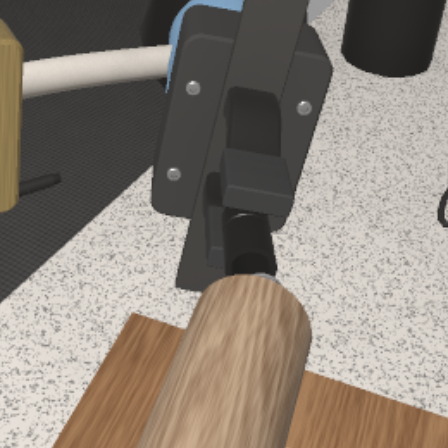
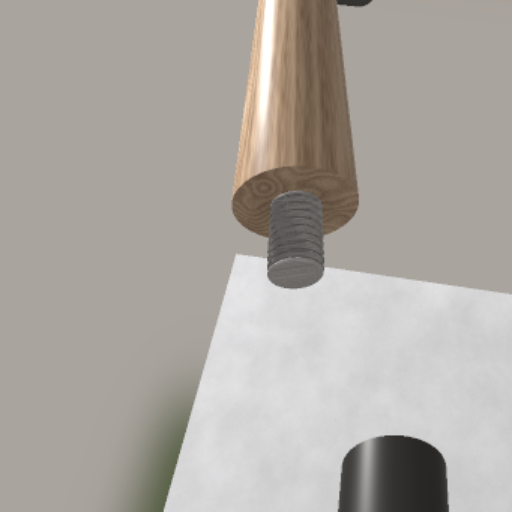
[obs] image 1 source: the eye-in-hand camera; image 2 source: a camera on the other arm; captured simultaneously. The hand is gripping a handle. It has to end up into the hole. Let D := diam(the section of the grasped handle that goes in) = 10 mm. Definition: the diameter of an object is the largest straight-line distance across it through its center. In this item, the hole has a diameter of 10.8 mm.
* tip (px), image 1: (263, 292)
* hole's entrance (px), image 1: (250, 269)
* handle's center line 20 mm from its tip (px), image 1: (246, 344)
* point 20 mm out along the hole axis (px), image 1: (257, 320)
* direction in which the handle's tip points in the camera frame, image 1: [0.31, -0.31, 0.90]
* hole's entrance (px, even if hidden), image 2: (394, 468)
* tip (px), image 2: (295, 275)
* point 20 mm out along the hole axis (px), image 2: (395, 341)
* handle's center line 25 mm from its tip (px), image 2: (296, 160)
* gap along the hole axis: 0.0313 m
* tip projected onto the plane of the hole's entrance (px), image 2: (260, 456)
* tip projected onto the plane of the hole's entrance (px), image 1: (251, 212)
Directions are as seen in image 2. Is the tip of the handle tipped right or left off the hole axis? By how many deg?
right, 8 degrees
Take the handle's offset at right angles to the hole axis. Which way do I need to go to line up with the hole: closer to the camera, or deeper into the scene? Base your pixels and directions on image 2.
Deeper into the scene.
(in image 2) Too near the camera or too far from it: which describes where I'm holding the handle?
Too near the camera.
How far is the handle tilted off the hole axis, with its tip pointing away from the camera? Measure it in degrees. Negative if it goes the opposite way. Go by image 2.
+15
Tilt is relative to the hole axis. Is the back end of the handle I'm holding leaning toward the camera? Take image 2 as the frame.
Yes.
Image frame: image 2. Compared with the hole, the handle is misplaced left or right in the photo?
Left
